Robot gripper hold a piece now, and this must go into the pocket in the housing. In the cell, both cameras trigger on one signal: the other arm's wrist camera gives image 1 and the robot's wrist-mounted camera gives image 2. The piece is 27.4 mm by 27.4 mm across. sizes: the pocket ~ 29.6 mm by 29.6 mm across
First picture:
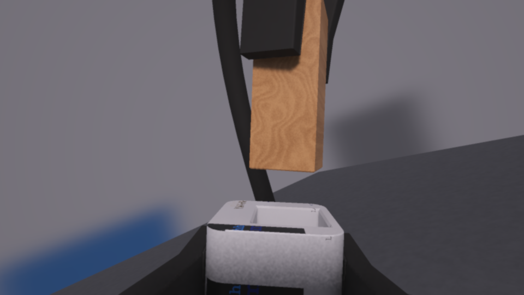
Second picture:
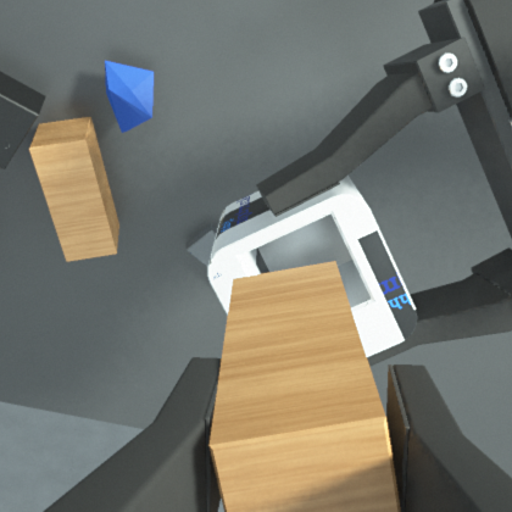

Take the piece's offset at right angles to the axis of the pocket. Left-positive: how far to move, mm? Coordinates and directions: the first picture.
-1 mm

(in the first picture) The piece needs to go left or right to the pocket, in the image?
Right

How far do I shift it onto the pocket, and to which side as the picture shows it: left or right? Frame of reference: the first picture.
1 mm to the right

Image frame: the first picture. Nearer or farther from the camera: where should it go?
nearer
